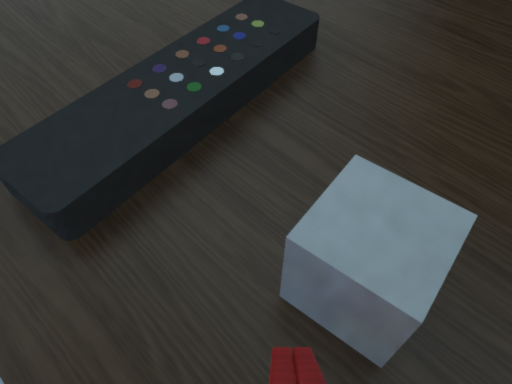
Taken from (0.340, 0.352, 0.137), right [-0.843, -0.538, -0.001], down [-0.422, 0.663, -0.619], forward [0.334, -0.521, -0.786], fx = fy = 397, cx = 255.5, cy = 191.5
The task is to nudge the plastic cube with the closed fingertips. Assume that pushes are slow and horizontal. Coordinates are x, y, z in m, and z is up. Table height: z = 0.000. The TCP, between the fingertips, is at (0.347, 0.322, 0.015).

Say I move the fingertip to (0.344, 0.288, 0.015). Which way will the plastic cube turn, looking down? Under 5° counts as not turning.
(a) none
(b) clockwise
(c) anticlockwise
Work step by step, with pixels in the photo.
The push goes from (291, 375) to (350, 287).
In the photo, it goes mostly up.
The center of mass is at (368, 259). Projected to the push's height, it's at (365, 267).
The push's line passes through the center of mass.
Pushing up, through the center of mass, slides it with almost no turn.
Answer: a

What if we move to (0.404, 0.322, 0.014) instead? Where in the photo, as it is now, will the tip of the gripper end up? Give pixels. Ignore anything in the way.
(145, 279)
